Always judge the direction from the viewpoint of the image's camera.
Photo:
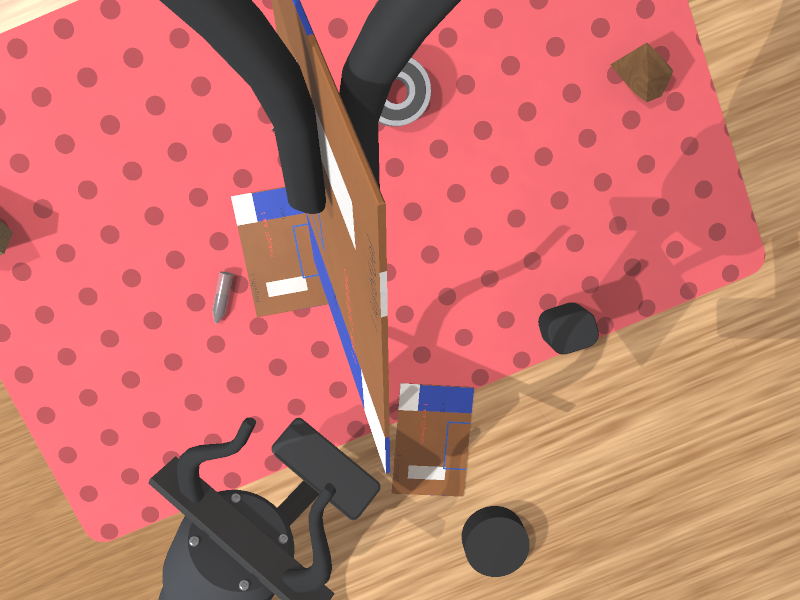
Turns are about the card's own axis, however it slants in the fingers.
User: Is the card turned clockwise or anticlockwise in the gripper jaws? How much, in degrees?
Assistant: anticlockwise, 19°
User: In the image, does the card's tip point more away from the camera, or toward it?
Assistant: away
